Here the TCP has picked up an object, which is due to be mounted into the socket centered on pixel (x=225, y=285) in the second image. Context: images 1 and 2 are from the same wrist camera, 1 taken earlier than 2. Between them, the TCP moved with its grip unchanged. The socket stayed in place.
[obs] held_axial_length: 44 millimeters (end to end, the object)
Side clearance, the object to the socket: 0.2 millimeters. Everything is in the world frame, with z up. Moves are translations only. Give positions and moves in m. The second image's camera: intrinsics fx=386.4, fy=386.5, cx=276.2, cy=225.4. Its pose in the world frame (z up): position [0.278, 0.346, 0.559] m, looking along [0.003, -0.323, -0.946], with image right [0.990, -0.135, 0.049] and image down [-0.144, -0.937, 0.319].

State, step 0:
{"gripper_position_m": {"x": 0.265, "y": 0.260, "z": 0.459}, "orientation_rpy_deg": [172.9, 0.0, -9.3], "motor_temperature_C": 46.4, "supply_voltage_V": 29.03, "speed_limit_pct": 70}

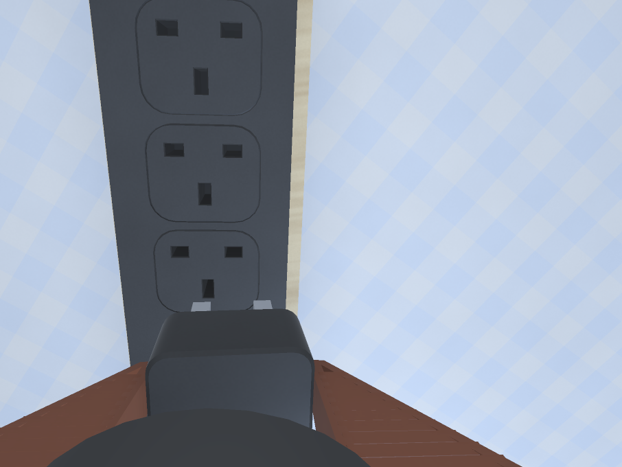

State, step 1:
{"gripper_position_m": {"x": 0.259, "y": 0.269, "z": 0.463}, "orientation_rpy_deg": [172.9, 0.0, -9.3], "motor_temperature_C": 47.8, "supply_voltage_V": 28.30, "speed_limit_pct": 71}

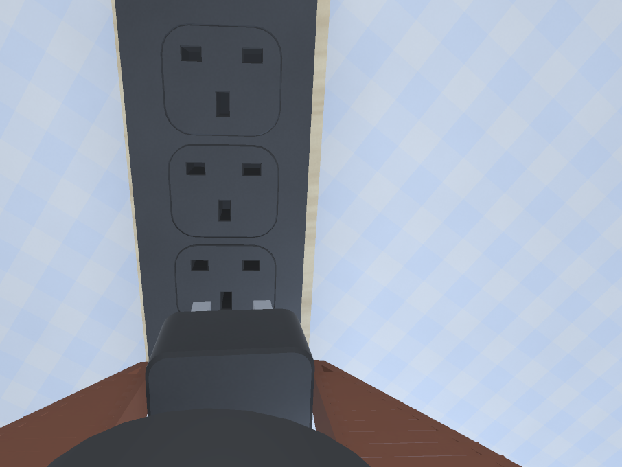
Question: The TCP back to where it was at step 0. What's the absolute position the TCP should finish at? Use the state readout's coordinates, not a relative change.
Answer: {"x": 0.265, "y": 0.260, "z": 0.459}
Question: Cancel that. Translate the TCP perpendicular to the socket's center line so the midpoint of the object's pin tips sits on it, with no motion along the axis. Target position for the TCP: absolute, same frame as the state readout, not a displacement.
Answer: {"x": 0.255, "y": 0.274, "z": 0.463}
